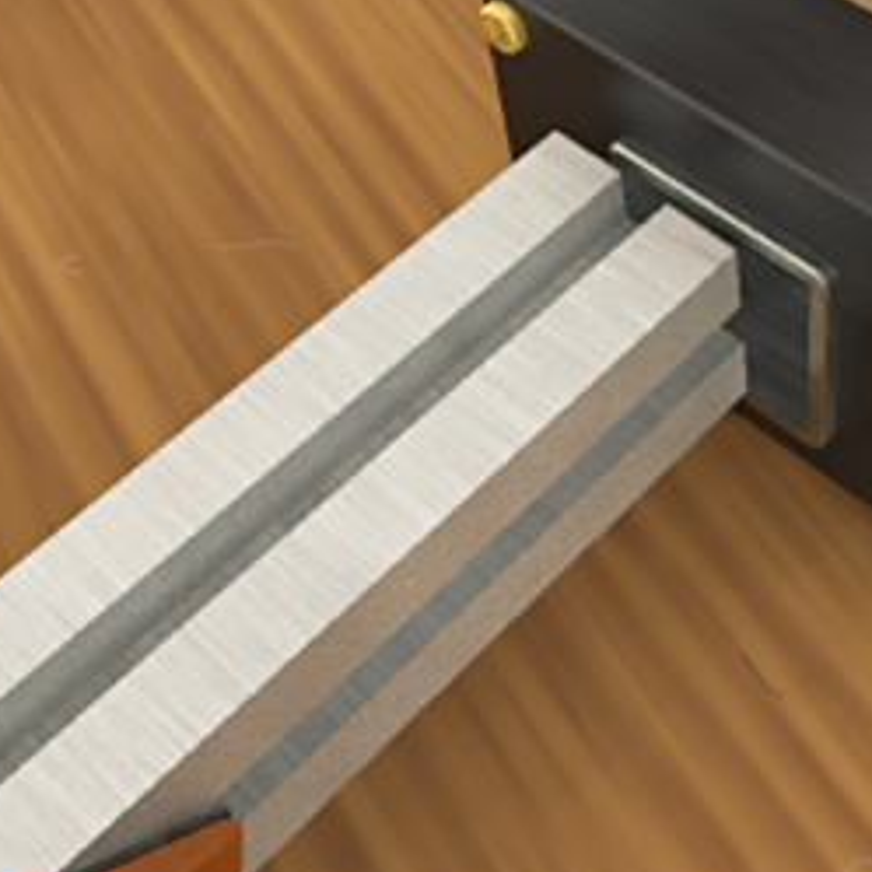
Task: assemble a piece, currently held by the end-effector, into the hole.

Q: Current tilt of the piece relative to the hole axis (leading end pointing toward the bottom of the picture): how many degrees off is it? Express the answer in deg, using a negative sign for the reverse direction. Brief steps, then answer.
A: Leading end at (654, 265)
50 mm back along its center line: (359, 528)
If it were straight, that would be at (353, 516)
The difference has a component of 12.7 px toward the bottom of the picture
At about 8.75 px/mm, that's 12.7 / 8.75 = 1.5 mm
Its back end leans asin(1.5 / 50) = 2° that way, so its leading end points toward the top of the picture
Answer: -2
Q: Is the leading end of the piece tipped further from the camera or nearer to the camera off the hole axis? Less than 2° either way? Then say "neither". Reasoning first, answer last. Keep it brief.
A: If it were straight, the piece would be seen about 63° from end-on
It's seen about 66° from end-on
Its back end leans 66 - 63 = 3° further from the camera, so its leading end points nearer to the camera
Answer: Nearer
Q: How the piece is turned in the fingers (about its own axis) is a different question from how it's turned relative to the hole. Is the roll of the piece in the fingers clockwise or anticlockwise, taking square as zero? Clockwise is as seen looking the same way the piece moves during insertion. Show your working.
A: Across its leading end, its midline runs from (572, 209) to (741, 325)
Square in the fingers, that would run from (577, 227) to (737, 306)
So it's rolled about 14° clockwise
Answer: Clockwise
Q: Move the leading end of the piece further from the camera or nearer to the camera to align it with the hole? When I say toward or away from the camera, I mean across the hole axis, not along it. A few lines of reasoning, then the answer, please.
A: Leading end at (654, 265), hole at (717, 303)
Gap along the axis ≈ 1.0 mm
Pushed straight in, it lands at (660, 261)
Its miss has a component of 15.7 px further from the camera
Scale that way ≈ 3.54 px/mm
Offset = 15.7 / 3.54 = 4.4 mm
Answer: Nearer
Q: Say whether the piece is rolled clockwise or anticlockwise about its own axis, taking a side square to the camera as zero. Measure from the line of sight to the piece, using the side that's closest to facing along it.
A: Anticlockwise
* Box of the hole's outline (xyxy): [620, 163, 810, 435]
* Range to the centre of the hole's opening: 19.9 cm
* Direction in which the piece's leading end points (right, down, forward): [0.64, -0.64, 0.42]
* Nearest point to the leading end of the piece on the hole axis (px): (711, 308)
